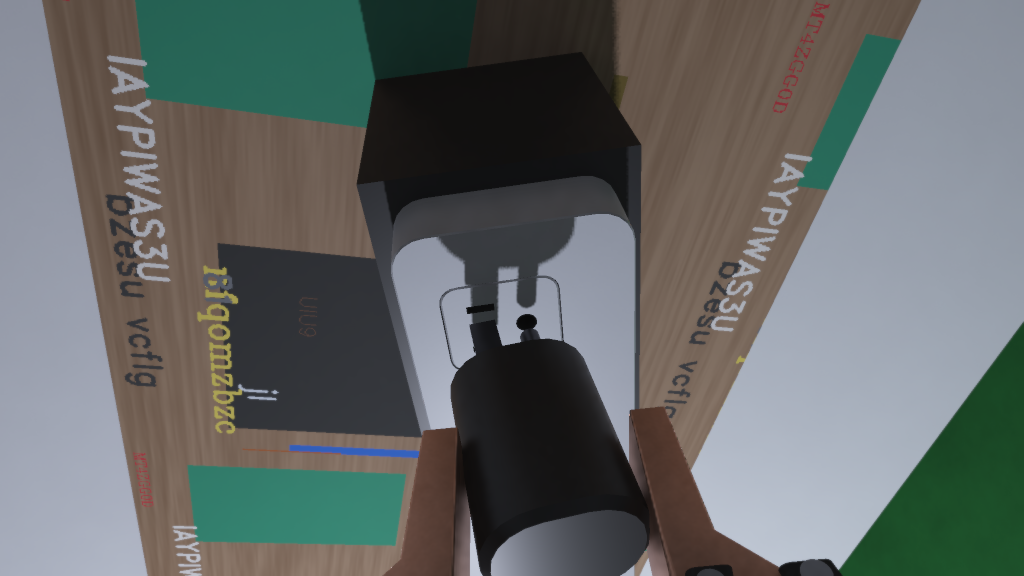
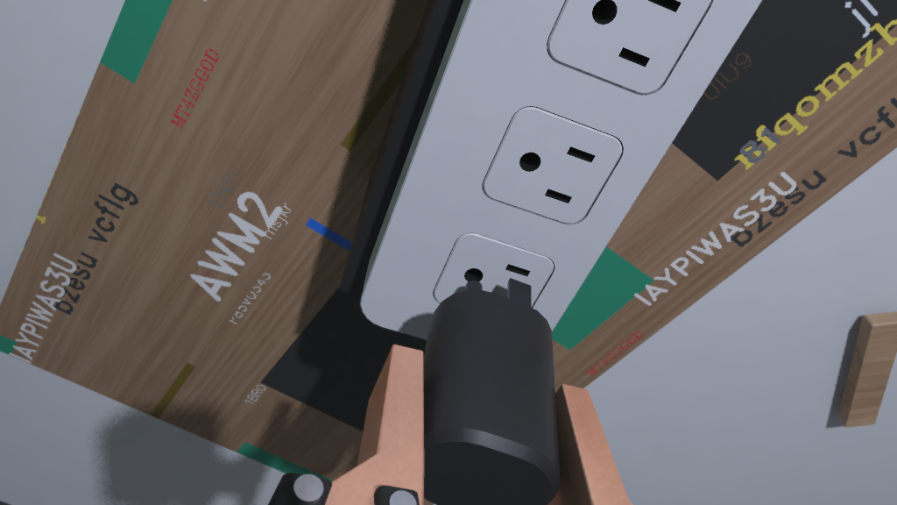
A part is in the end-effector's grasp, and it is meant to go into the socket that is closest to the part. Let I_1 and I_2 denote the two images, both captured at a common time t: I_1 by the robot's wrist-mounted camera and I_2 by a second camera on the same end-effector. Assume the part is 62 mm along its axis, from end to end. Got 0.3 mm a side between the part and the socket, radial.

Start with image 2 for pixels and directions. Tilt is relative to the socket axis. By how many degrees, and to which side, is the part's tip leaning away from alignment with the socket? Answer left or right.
5 degrees, right
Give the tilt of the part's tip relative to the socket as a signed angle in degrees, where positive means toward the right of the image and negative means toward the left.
+5°
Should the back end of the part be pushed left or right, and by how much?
Right, 5°
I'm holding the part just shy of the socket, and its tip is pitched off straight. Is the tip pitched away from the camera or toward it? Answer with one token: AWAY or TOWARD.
AWAY
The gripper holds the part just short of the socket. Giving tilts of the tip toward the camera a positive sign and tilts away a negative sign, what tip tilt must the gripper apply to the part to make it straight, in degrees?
+2°
